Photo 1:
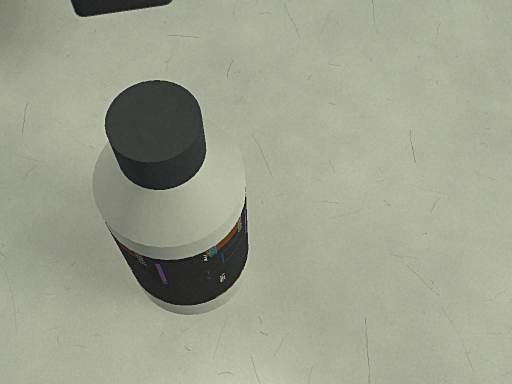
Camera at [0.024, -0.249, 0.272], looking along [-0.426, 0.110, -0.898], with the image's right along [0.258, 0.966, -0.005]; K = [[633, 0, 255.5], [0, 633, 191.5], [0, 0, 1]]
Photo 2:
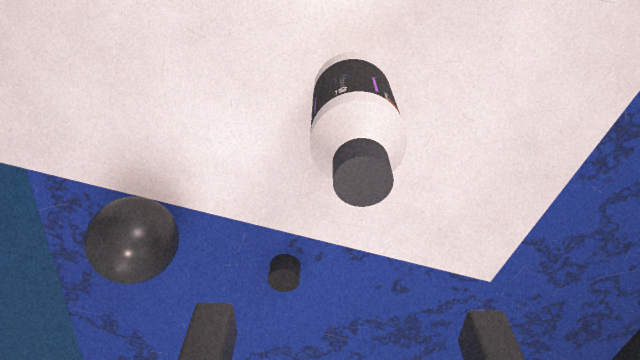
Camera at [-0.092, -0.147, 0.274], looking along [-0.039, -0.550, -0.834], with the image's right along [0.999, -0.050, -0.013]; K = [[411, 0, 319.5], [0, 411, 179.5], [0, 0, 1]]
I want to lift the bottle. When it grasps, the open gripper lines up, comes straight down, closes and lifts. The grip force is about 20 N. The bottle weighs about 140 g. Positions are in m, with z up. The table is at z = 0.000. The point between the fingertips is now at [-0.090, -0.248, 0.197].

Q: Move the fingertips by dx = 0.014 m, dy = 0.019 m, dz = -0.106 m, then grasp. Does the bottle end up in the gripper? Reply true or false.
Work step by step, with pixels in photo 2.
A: Open fingertips: [298, 108] and [436, 112]
Their height above the table: 0.091 m
Way in: clear.
The fingers overlap it by 0.001 m from their tips.
They meet a corner or a slope.
That's too steep for friction to hold.
Answer: false
